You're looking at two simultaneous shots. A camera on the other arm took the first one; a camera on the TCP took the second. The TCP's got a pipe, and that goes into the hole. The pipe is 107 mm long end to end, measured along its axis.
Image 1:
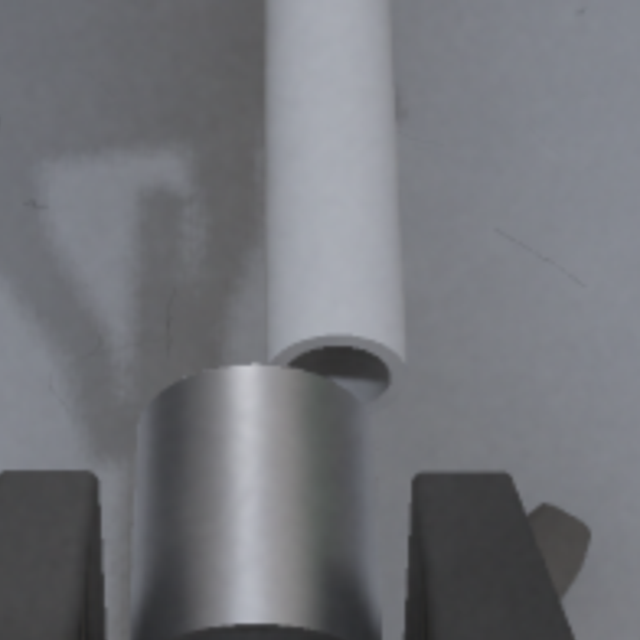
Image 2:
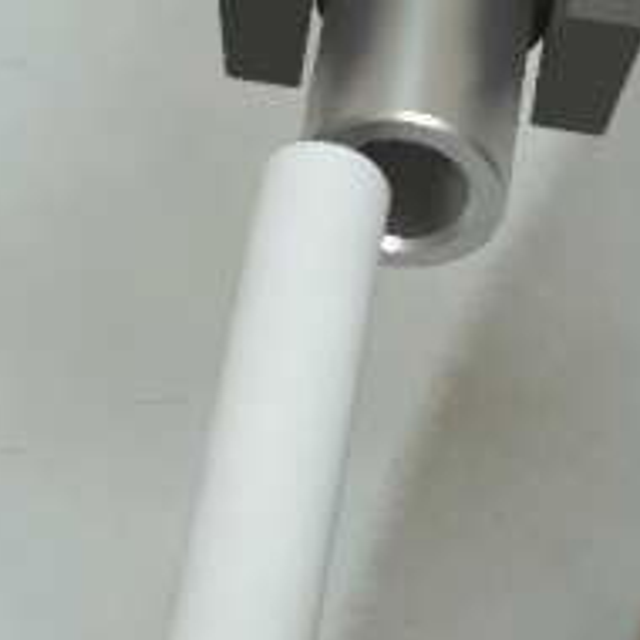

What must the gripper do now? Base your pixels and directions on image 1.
Shift the pipe 5.3 mm left and 2.1 mm to the far side. Then push it straight in.
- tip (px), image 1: (336, 378)
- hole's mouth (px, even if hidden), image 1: (256, 432)
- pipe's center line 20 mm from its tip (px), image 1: (331, 149)
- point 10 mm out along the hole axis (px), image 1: (256, 311)
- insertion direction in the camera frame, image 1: [0.03, 0.84, -0.54]
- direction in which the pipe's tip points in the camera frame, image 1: [0.02, 0.85, -0.53]
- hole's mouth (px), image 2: (399, 197)
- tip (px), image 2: (323, 192)
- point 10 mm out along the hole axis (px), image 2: (381, 308)
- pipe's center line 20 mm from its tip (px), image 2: (281, 423)
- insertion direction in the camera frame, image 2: [0.14, -0.90, 0.42]
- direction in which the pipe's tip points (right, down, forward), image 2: [0.15, -0.89, 0.43]
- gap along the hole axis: 2.7 mm
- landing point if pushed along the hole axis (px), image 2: (329, 163)
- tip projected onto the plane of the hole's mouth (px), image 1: (337, 412)

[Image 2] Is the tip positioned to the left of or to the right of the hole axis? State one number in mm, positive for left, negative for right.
5.3

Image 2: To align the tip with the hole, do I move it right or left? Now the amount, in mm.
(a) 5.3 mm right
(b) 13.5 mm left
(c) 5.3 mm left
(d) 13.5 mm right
a
